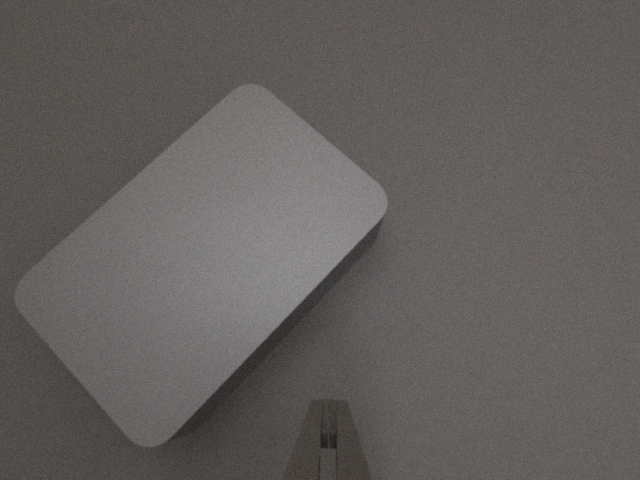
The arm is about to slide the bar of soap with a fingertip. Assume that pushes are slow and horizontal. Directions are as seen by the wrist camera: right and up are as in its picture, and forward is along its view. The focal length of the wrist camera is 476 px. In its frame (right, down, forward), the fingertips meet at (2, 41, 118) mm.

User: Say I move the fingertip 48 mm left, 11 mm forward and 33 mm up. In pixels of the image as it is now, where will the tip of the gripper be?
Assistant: (152, 269)

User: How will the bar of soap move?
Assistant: It slides, and turns clockwise by about 35° (seen from above).

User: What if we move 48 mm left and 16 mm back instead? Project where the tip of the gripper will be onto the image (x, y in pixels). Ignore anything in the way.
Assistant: (107, 431)
